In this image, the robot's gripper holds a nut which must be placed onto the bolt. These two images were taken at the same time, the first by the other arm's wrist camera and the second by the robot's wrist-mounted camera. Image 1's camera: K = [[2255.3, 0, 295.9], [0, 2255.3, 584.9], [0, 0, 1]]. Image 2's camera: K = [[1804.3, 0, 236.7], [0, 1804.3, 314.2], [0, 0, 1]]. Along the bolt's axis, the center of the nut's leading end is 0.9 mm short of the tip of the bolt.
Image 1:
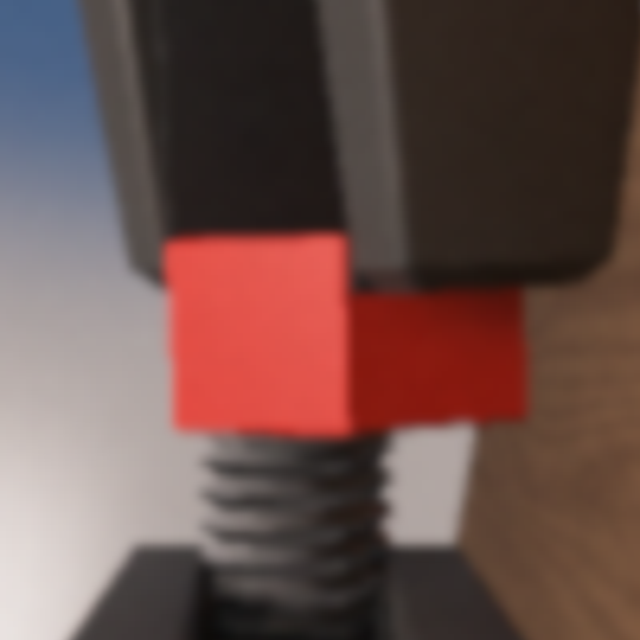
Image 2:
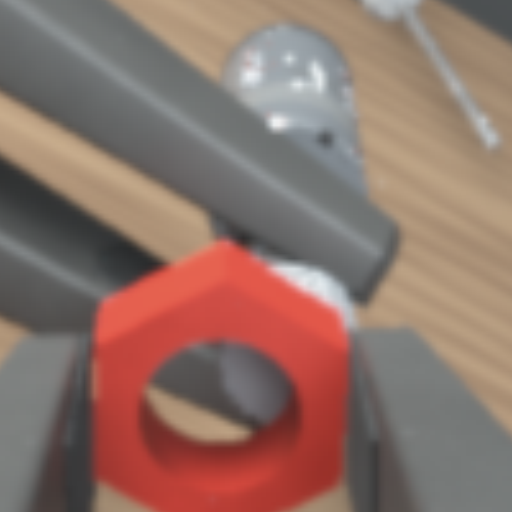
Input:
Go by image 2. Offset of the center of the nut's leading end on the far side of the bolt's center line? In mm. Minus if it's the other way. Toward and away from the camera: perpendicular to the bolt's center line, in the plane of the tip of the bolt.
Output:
+0.9
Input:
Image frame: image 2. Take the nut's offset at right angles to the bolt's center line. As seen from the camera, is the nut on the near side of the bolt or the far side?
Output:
far
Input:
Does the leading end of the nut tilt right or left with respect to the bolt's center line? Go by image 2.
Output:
left
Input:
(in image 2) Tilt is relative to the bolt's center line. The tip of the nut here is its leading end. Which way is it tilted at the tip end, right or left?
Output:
left
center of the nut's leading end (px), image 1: [352, 417]
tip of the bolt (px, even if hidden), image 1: [297, 419]
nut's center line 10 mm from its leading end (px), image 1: [348, 284]
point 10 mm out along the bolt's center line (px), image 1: [298, 291]
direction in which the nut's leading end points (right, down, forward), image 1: [0.03, 0.99, 0.16]
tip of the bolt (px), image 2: [286, 362]
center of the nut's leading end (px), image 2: [219, 369]
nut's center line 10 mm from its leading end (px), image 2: [220, 403]
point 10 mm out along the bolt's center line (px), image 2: [287, 397]
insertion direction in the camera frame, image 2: [0.02, -0.34, 0.94]
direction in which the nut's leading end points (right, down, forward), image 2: [-0.02, -0.32, 0.95]
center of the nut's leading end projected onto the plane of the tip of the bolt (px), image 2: [219, 366]
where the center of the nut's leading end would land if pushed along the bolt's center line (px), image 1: [352, 429]
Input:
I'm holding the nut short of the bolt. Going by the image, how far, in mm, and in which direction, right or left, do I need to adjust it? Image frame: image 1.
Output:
4.2 mm, left
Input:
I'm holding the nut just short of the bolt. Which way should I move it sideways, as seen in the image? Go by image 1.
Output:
Left.
